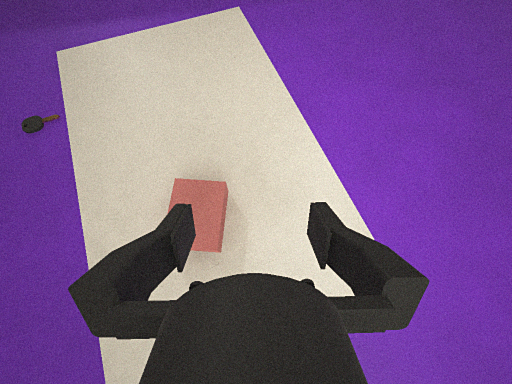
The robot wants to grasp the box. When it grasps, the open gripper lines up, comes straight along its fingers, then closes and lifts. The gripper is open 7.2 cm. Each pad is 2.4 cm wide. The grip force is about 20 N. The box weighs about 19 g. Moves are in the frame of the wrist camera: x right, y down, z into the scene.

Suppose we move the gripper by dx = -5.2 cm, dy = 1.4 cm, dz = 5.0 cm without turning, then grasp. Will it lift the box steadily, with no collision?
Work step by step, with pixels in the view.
Open fingertips: (149, 228) and (233, 227)
Their height above the table: 2.8 cm
Way in: clear.
The fingers overlap it by 0.7 cm from their tips.
Width at the pads: 4.8 cm
Once gripped, the pads press on it about 5° from head-on.
Weight: about 19 g
Center of mass: (198, 215)
The pads can hold that.
Answer: Yes.
